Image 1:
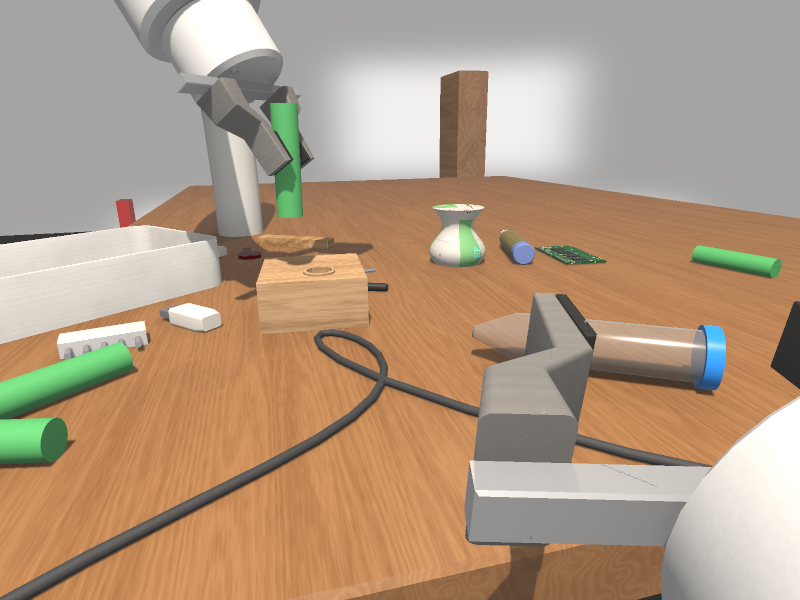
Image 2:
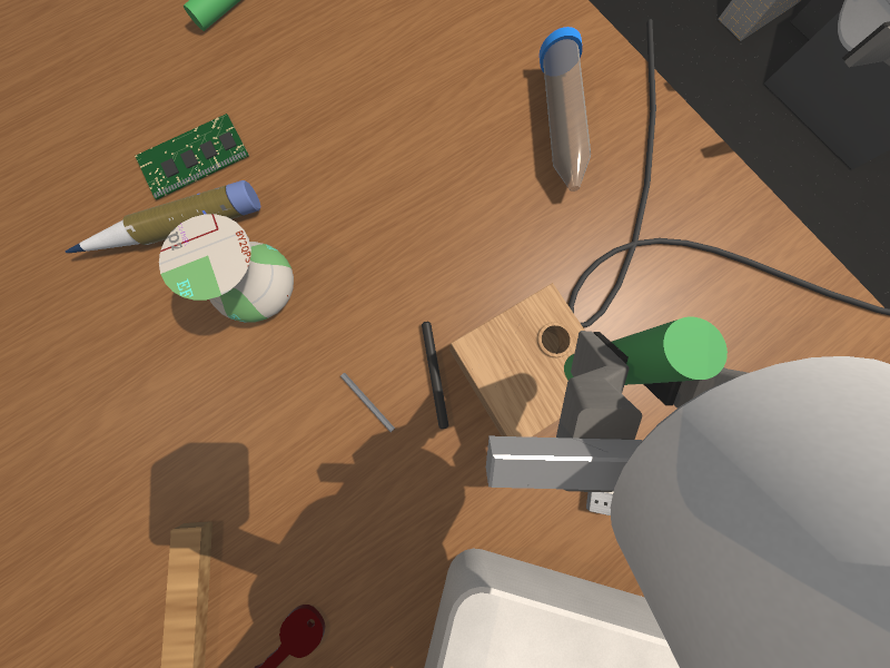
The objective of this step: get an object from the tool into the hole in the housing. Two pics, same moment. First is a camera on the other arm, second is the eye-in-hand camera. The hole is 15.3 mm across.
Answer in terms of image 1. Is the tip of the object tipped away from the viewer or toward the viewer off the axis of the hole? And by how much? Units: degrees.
1 degree away
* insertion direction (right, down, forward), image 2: [-0.01, 0.17, 0.99]
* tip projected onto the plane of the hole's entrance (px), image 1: (294, 267)
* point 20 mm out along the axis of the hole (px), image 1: (317, 236)
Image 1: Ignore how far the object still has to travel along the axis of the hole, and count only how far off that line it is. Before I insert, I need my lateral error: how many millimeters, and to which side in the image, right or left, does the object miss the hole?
14.6 mm, left
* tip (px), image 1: (290, 215)
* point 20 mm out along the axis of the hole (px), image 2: (570, 333)
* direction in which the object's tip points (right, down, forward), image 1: [-0.01, 0.95, 0.32]
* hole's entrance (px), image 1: (319, 269)
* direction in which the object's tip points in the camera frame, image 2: [-0.02, 0.19, 0.98]
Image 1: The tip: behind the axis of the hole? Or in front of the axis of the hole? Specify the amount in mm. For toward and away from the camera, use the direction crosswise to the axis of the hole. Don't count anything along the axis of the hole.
10.3 mm behind
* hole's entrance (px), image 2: (555, 339)
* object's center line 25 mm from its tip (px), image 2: (612, 363)
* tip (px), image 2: (581, 369)
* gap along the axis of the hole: 31.3 mm
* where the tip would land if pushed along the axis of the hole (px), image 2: (555, 373)
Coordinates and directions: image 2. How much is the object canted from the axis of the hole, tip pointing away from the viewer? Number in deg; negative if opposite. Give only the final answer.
-1
